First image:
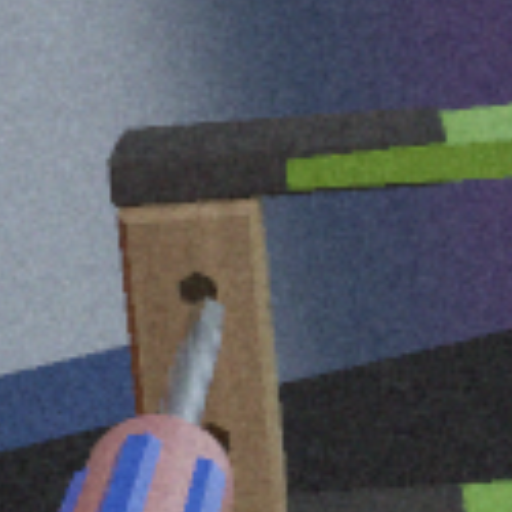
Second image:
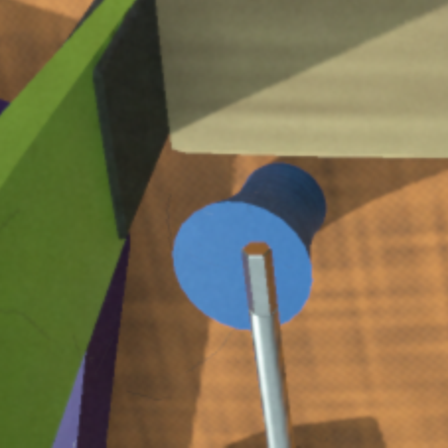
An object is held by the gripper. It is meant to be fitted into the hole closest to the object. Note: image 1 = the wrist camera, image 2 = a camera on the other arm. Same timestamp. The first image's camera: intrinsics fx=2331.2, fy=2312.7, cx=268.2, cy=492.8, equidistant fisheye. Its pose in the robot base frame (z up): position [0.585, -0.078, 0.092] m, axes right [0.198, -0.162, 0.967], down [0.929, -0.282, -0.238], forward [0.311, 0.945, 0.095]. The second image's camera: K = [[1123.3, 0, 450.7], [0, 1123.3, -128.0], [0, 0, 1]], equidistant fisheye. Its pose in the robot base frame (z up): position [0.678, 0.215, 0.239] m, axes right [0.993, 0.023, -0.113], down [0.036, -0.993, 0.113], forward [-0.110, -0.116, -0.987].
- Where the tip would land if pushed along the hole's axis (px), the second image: (245,135)
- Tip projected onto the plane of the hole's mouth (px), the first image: (212,277)
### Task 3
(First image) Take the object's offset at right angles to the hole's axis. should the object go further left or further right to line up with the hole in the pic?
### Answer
further left
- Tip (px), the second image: (256,248)
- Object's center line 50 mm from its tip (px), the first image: (164,468)
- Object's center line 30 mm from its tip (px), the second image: (276,410)
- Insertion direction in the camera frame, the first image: [0.01, -0.32, 0.95]
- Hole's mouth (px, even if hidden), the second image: (260,128)
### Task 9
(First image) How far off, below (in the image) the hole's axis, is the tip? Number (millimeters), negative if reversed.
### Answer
-1.7
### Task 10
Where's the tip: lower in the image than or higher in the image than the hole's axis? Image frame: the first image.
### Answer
Higher
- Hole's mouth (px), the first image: (197,292)
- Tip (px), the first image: (207,315)
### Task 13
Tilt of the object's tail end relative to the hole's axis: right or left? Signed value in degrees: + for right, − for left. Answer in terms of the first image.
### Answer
-2.2
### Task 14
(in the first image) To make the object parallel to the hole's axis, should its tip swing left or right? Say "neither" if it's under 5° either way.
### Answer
neither
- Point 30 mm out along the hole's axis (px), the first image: (185,365)
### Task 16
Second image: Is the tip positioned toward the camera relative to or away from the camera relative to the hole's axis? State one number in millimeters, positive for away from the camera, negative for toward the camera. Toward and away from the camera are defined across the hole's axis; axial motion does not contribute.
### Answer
-1.5
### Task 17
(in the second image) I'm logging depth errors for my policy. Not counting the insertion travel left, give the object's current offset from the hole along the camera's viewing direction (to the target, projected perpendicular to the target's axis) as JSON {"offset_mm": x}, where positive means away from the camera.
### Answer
{"offset_mm": -1.5}
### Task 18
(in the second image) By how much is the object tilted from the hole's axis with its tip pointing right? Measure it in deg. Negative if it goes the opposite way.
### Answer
-0.5
